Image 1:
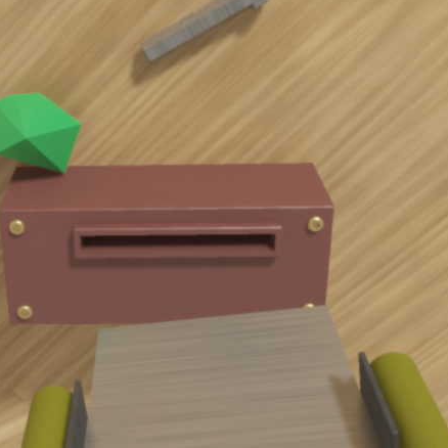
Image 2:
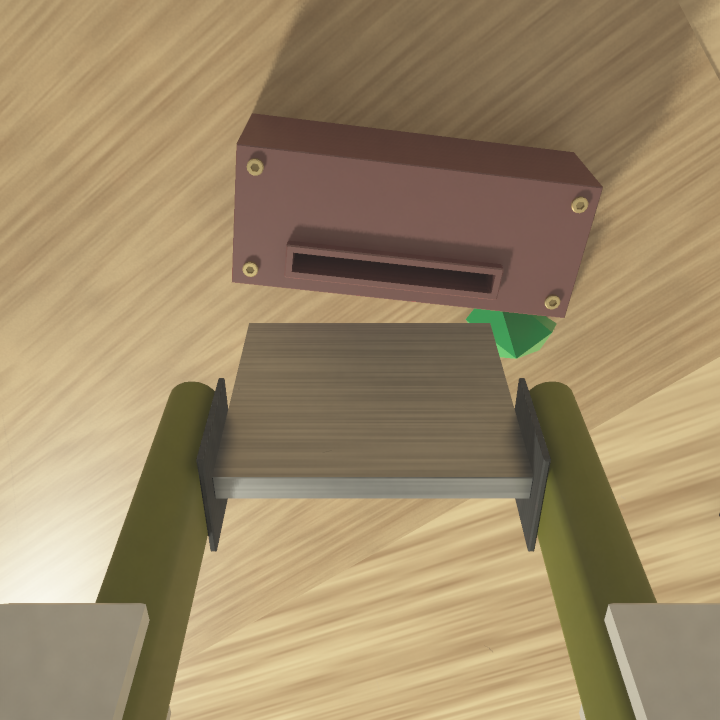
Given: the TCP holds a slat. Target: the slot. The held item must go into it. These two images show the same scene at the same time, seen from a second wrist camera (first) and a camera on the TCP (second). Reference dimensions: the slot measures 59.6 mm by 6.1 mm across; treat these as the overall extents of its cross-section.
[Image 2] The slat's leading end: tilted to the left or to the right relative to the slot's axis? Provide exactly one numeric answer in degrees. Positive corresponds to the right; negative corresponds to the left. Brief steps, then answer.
Leading end at (369, 331)
50 mm back along its center line: (372, 467)
If it were straight, that would be at (371, 460)
The difference has a component of 0.1 px to the left
At about 5.25 px/mm, that's 0.1 / 5.25 = 0.0 mm
Its rear end leans asin(0.0 / 50) = 0° that way
Answer: 0
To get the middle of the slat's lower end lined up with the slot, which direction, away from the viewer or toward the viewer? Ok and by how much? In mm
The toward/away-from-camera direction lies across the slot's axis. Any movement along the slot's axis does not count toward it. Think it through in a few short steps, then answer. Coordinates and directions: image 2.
Image 2: leading end at (369, 331), slot at (393, 273)
Image 1: leading end at (212, 325), slot at (177, 243)
Let g be the gap along the axis, d the offset away from image 2's camera, and s the offset to the right in image 2
s ≈ -7.3 mm
In image 2 it looks 13.7 mm out along the axis: 0.42 g + 0.91 d + 0.03 s = 13.7
In image 1 it looks 21.6 mm out along the axis: 0.48 g - 0.87 d + 0.11 s = 21.6
Solving: g = 40.5 mm, d = -3.4 mm
Answer: away, 3.4 mm
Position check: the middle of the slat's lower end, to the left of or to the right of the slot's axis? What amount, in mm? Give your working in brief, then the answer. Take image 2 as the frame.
Leading end at (369, 331), slot at (393, 273)
Gap along the axis ≈ 40.5 mm
Pushed straight in, it lands at (368, 264)
Its miss has a component of 25.0 px to the left
Scale that way ≈ 3.42 px/mm
Offset = 25.0 / 3.42 = 7.3 mm
Answer: left, 7.3 mm
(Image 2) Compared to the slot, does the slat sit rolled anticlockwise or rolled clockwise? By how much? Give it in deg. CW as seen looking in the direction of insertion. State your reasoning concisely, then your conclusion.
Across its leading end, its midline runs from (250, 331) to (489, 331)
Matched to the slot, that would run from (249, 319) to (486, 343)
So it's rolled about 7° anticlockwise
Answer: anticlockwise, 7 degrees
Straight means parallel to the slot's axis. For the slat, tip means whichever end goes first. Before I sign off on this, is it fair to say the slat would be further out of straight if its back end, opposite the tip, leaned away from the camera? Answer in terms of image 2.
Yes
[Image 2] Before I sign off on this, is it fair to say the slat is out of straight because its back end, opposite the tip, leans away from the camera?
Yes
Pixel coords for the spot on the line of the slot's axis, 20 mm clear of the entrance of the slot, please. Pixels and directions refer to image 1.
(179, 277)
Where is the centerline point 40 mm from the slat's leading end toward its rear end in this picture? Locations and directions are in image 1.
(225, 429)
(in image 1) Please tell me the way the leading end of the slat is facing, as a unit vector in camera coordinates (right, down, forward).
[0.03, -0.37, 0.93]
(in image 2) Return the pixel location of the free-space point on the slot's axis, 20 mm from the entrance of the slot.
(396, 304)
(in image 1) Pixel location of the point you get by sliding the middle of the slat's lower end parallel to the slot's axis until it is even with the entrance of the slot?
(202, 249)
